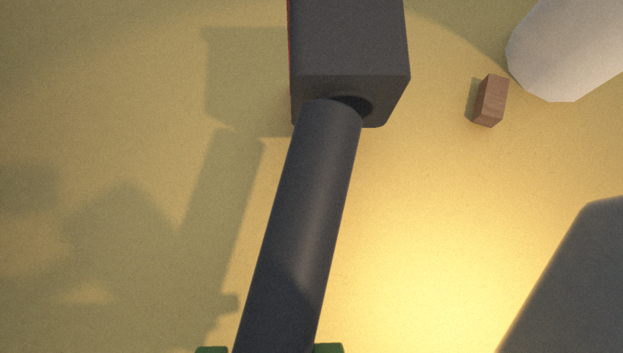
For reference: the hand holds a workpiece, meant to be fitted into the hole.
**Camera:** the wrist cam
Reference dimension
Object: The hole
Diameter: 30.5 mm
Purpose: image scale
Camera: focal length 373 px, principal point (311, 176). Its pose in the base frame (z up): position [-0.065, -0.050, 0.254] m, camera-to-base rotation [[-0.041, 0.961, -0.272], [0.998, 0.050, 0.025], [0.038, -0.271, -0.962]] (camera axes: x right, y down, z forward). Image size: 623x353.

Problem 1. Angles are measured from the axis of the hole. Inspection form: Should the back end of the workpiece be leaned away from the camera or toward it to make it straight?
The back end should be leaned 3° away from the camera.
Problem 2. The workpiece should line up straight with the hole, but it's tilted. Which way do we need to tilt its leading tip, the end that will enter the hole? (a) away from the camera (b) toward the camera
b
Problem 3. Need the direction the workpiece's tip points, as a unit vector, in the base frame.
[-0.98, 0.20, -0.01]
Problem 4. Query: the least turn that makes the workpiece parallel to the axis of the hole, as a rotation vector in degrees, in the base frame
[0, 1, 15]
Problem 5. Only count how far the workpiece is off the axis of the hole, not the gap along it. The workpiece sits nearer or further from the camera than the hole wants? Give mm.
Nearer, 17.8 mm.
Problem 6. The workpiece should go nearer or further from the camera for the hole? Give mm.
Further, 17.8 mm.
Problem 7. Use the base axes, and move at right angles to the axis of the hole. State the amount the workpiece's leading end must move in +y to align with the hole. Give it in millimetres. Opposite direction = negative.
+7.2
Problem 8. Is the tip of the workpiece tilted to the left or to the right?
The tip is tilted to the right.
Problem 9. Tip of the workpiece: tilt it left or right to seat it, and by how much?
Left by 15°
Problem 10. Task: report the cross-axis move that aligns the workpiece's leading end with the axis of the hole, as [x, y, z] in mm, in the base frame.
[-0.5, 7.2, -17.0]
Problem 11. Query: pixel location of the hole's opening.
(342, 110)
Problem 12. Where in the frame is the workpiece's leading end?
(331, 113)
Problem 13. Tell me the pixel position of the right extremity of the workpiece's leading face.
(359, 118)
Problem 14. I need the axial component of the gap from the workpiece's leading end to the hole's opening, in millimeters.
9.8 mm
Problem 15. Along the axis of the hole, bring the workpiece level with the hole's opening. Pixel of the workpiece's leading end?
(330, 94)
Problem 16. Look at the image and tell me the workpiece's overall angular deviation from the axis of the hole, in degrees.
15°
